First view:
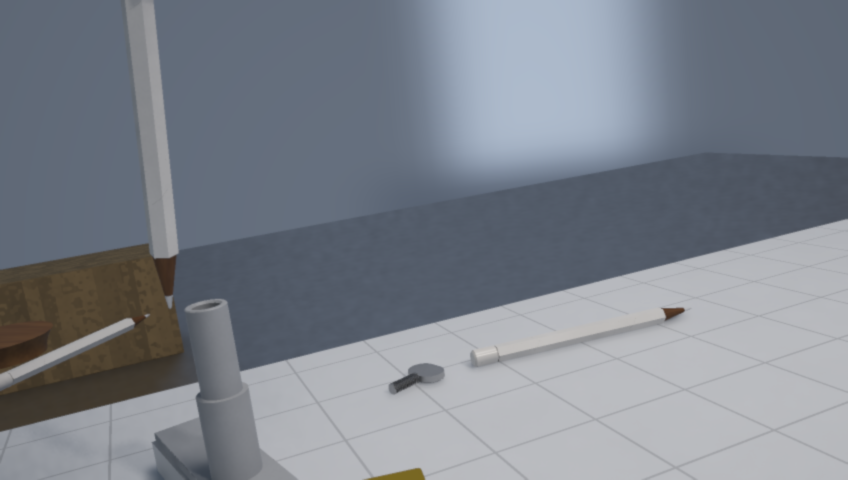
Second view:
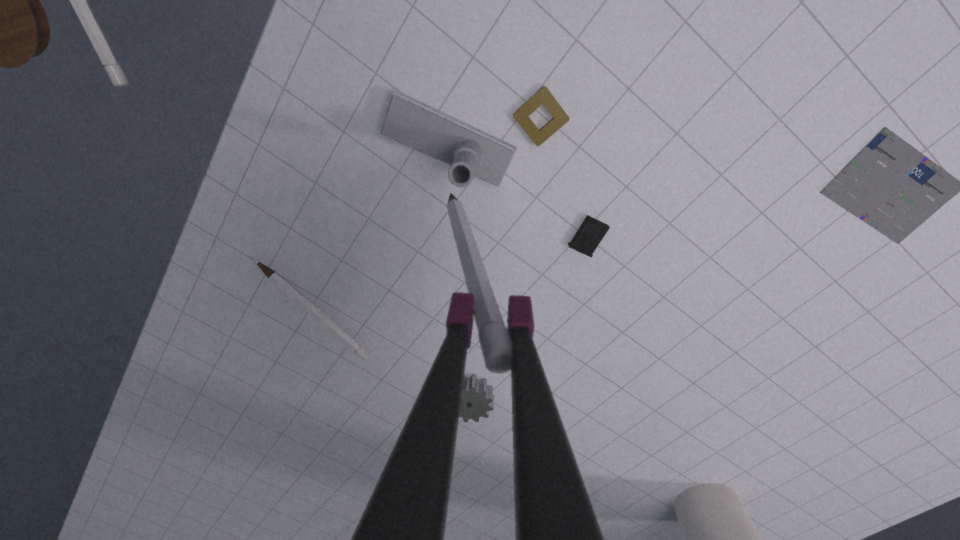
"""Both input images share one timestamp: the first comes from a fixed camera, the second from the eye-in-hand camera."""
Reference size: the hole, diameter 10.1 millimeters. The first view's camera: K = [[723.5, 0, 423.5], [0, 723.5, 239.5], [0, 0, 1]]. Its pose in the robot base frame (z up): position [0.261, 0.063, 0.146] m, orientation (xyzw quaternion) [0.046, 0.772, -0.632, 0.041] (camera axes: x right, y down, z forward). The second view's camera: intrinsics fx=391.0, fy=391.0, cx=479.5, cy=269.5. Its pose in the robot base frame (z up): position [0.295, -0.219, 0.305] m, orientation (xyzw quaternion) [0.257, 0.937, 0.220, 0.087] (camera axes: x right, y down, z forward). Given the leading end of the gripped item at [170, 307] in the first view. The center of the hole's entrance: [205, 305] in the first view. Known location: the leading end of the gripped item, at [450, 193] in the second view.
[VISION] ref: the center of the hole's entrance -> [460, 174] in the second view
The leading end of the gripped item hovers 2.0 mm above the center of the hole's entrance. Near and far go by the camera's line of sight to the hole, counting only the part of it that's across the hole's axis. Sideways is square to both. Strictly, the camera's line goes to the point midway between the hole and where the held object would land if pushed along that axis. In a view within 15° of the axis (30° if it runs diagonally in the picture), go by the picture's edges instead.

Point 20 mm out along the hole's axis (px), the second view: [457, 183]
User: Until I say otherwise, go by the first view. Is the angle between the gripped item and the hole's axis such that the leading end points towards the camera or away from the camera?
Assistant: Away
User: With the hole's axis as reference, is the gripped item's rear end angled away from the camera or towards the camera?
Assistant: Towards
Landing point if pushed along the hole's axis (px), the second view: [451, 192]
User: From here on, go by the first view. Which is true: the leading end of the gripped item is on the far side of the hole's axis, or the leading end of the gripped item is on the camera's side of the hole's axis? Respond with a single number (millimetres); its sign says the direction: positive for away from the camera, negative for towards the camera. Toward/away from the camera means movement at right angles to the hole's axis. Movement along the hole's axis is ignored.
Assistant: -2.0
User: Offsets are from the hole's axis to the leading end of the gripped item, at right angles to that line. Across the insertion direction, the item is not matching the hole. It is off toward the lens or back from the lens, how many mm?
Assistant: Toward the lens, 2.0 mm.
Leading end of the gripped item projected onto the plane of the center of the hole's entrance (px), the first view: [171, 313]
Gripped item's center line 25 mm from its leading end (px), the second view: [455, 210]
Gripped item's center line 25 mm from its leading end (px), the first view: [162, 240]
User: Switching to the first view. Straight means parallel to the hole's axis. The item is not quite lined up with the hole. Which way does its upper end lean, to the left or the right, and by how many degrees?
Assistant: To the right, 5°
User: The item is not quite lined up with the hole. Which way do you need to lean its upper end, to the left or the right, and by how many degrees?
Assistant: To the left, 5°
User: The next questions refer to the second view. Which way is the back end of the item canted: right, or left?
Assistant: It's canted right.
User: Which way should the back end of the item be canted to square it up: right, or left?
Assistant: It should be canted left.
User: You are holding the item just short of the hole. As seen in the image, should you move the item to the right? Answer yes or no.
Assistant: Yes
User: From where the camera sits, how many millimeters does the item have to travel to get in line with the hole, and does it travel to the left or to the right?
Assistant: 1.3 mm, to the right
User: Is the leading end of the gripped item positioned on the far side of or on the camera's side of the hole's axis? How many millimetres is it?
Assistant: 11.9 mm to the far side
